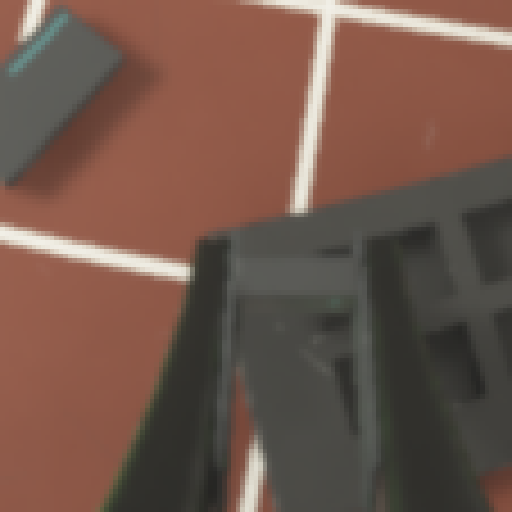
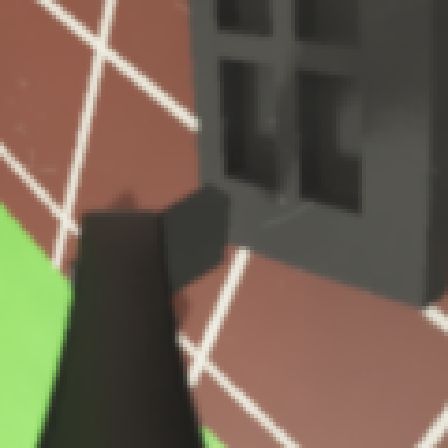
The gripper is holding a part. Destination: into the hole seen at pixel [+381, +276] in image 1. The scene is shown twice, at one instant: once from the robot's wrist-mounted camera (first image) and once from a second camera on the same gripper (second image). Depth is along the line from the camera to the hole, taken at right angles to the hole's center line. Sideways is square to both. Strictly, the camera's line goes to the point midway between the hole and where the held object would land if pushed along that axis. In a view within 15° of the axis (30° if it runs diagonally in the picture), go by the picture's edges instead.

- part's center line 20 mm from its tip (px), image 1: (296, 284)

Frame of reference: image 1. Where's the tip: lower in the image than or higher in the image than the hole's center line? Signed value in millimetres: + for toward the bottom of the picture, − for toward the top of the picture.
4.0

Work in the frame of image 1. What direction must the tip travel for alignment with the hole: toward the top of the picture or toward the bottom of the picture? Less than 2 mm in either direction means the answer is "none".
up
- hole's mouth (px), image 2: (248, 124)
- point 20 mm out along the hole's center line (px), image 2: (163, 156)
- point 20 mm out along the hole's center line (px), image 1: (410, 258)

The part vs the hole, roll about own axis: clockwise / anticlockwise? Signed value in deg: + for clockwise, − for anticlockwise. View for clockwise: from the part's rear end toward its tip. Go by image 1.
15

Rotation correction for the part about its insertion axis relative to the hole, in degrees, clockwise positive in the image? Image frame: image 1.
-15

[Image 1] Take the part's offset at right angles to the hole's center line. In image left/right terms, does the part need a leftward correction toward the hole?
No

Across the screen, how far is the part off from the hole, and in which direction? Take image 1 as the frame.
15.2 mm to the left
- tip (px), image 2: (218, 222)
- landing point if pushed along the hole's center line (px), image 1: (288, 301)
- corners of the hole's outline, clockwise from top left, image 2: (217, 56), (274, 65), (278, 192), (224, 176)
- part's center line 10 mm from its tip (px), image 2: (177, 248)
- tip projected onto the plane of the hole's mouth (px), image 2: (252, 206)

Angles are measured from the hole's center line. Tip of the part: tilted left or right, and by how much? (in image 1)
Right by 7°

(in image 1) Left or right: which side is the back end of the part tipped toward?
Left
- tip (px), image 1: (295, 295)

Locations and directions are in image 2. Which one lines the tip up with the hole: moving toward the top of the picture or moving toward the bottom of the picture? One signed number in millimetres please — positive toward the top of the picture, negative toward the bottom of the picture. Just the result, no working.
13.8

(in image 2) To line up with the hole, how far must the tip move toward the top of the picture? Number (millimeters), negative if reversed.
13.8
